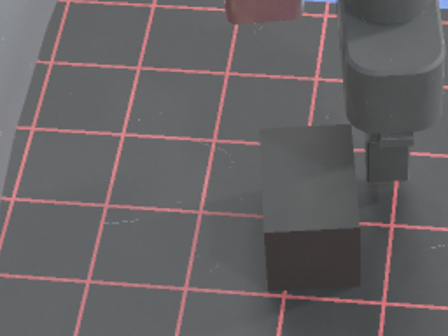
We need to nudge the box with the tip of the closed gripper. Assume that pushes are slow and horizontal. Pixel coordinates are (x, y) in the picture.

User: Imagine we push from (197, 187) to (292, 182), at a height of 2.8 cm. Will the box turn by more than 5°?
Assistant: Yes.
